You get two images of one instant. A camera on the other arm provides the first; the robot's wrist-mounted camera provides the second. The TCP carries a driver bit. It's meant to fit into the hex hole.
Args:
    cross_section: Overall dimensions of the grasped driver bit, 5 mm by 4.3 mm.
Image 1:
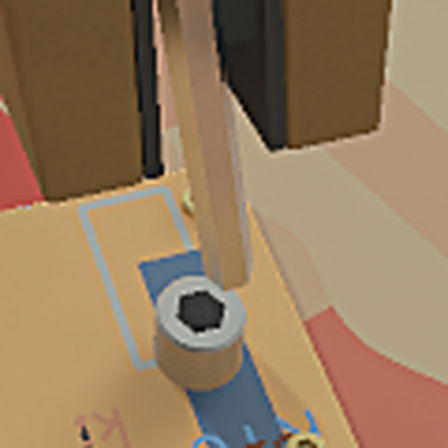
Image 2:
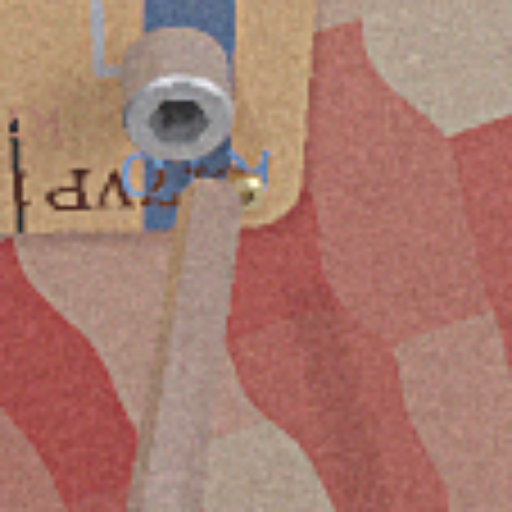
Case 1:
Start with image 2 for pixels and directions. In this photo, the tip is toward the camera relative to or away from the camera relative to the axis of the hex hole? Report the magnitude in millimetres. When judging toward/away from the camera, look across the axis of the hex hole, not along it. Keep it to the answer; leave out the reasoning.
Away, 1.2 mm
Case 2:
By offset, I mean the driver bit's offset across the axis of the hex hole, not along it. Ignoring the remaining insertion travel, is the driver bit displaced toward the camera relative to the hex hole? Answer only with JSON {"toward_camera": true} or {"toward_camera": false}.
{"toward_camera": false}
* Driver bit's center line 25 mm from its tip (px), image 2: (169, 471)
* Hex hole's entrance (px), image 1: (200, 311)
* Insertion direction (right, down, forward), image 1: [0.03, 0.77, 0.64]
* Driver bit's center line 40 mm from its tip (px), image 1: (197, 61)
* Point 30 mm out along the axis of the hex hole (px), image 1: (213, 117)
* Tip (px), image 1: (229, 269)
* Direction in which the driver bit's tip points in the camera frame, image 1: [0.17, 0.63, 0.76]
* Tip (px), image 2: (212, 194)
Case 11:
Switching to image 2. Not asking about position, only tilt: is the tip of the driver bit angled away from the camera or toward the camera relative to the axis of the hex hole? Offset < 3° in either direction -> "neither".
Toward
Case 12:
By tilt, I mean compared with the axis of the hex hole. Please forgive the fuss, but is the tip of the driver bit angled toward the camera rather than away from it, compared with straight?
Yes
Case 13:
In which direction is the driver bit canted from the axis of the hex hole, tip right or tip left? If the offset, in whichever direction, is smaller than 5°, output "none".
Right
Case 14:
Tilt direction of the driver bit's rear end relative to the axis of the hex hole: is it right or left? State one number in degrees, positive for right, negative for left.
-11
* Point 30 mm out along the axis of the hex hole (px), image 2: (199, 405)
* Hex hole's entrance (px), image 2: (178, 122)
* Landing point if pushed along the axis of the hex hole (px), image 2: (206, 131)
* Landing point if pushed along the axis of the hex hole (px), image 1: (225, 314)
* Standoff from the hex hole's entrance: 7.6 mm
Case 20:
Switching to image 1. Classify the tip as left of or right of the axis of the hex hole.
Right
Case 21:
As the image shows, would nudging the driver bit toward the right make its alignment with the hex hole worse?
Yes
